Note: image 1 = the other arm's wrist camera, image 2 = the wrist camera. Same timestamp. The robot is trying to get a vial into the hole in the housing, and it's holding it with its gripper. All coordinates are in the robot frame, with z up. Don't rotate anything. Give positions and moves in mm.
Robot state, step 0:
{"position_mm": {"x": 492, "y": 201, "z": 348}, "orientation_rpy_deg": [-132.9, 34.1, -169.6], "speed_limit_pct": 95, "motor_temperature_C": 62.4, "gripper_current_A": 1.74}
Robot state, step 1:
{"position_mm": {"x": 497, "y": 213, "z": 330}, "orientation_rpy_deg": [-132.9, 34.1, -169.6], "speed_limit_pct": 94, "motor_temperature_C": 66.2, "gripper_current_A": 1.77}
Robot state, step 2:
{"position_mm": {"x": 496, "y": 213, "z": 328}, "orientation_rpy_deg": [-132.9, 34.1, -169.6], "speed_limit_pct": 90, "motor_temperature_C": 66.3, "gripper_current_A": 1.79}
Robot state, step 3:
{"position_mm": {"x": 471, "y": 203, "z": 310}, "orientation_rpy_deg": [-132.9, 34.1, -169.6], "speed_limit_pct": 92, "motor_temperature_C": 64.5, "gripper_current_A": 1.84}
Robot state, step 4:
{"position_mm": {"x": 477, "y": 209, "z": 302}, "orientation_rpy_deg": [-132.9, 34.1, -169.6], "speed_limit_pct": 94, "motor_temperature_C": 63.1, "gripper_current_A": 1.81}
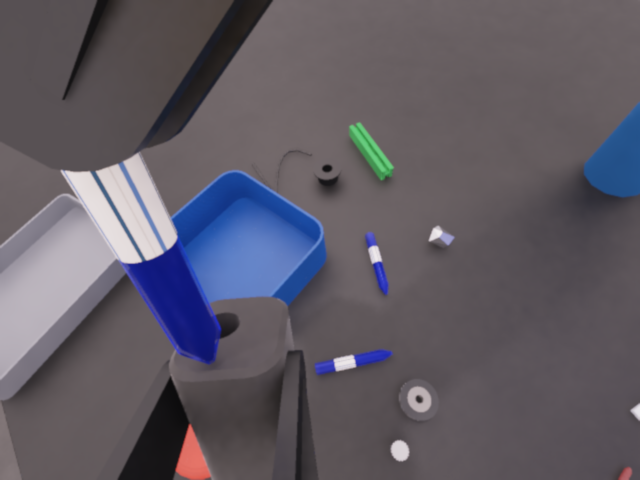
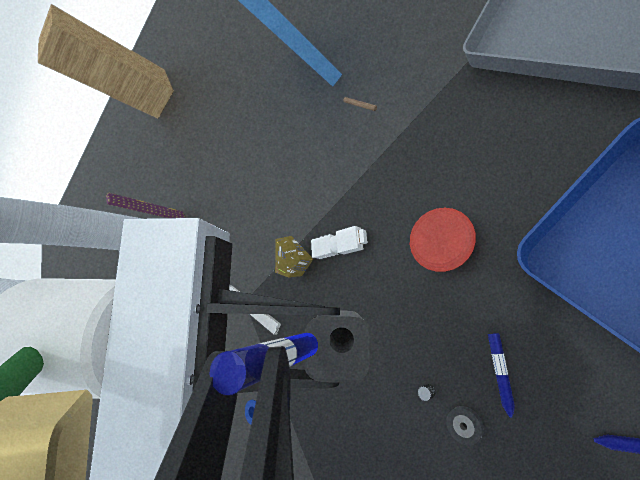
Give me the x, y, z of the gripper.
{"x": 477, "y": 209, "z": 302}

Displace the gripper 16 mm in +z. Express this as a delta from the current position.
{"x": 0, "y": 0, "z": 16}
